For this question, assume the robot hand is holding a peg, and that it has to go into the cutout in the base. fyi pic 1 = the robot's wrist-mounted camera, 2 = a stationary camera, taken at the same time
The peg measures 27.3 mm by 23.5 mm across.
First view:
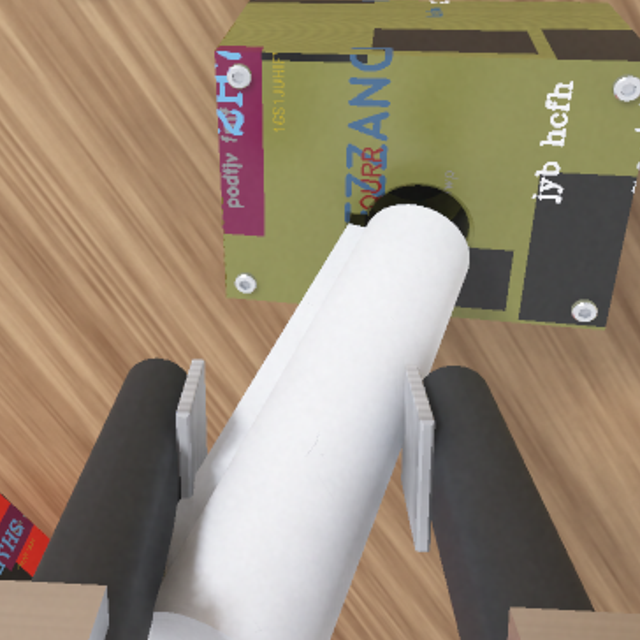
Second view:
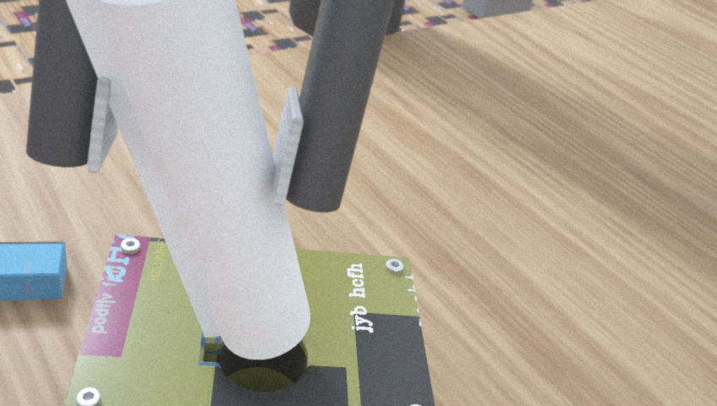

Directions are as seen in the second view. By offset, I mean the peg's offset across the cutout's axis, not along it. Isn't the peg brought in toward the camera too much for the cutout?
No

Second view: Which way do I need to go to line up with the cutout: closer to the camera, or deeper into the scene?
Closer to the camera.

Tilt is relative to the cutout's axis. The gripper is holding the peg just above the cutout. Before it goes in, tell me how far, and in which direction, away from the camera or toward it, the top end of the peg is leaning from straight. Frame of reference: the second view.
7 degrees, toward the camera

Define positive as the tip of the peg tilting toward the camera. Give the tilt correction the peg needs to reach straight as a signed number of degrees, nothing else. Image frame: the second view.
7

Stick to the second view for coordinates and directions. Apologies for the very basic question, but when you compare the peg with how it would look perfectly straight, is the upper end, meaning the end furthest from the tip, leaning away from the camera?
No

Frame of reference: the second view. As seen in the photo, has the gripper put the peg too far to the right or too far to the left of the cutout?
It has put it too far to the left.

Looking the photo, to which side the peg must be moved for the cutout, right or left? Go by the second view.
Right

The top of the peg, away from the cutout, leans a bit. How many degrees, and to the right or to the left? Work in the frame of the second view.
15° to the left

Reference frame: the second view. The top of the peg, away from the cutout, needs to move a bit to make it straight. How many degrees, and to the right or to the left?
15° to the right

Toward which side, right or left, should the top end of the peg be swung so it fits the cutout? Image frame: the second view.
right
